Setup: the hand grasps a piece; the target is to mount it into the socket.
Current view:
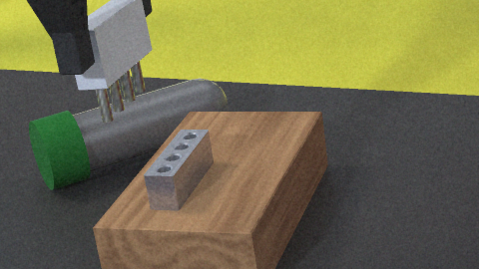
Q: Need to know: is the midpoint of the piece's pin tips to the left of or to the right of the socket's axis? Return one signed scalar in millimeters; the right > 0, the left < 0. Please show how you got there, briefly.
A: Bottom at (124, 105), socket at (177, 151)
Gap along the axis ≈ 27.1 mm
Pushed straight in, it lands at (140, 186)
Its miss has a component of 42.2 px to the left
Scale that way ≈ 3.2 px/mm
Offset = 42.2 / 3.2 = 13.2 mm
Final answer: -13.2
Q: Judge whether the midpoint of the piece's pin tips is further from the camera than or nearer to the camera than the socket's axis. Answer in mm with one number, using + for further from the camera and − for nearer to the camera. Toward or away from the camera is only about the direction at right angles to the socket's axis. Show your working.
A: Bottom at (124, 105), socket at (177, 151)
Gap along the axis ≈ 27.1 mm
Pushed straight in, it lands at (140, 186)
Its miss has a component of 27.5 px nearer to the camera
Scale that way ≈ 1.34 px/mm
Offset = 27.5 / 1.34 = 20.5 mm
Final answer: -20.5
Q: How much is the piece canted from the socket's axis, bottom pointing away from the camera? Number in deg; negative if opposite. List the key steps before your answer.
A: Bottom at (124, 105)
20 mm back along its center line: (110, 40)
If it were straight, that would be at (112, 41)
The difference has a component of 1.2 px further from the camera
At about 1.08 px/mm, that's 1.2 / 1.08 = 1.1 mm
Its rear end leans asin(1.1 / 20) = 3° that way, so its bottom points nearer to the camera
Final answer: -3
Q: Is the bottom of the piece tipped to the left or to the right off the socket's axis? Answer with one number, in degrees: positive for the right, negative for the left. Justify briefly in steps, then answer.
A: Bottom at (124, 105)
20 mm back along its center line: (110, 40)
If it were straight, that would be at (112, 41)
The difference has a component of 1.9 px to the left
At about 3.5 px/mm, that's 1.9 / 3.5 = 0.5 mm
Its rear end leans asin(0.5 / 20) = 1° that way, so its bottom points to the right
Final answer: +1
